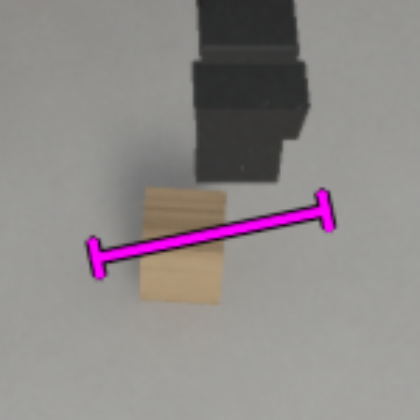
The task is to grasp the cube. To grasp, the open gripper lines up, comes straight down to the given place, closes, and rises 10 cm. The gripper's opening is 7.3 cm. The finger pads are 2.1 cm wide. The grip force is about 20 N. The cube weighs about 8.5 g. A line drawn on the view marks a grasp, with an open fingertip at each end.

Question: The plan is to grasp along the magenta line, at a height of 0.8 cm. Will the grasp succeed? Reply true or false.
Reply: true
